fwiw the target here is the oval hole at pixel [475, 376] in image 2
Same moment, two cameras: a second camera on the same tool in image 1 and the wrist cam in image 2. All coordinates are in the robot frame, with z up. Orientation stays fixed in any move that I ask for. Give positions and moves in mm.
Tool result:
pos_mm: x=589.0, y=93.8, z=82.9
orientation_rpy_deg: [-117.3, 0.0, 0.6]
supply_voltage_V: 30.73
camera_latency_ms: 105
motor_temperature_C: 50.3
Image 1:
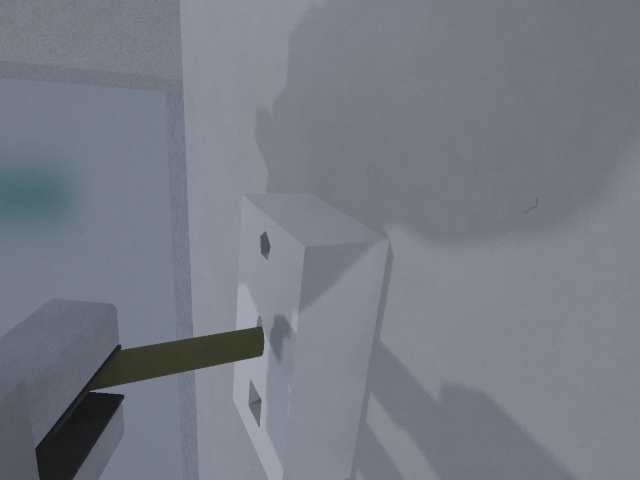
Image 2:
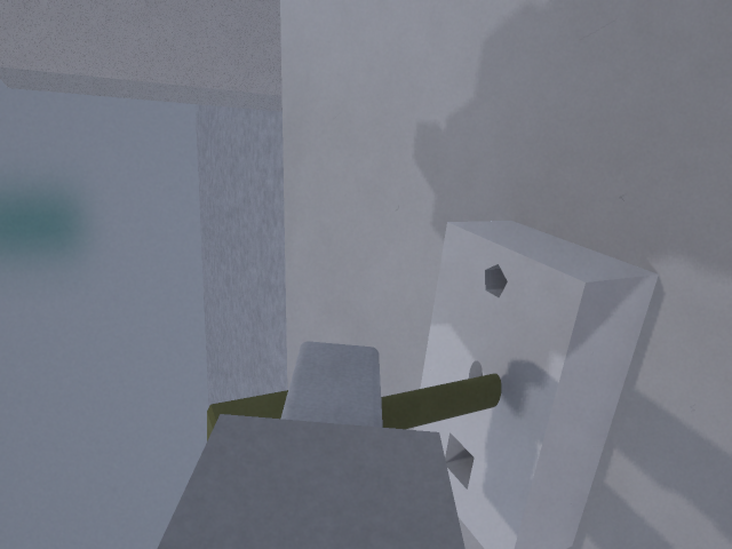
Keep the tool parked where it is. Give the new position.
x=589.0, y=93.8, z=82.9
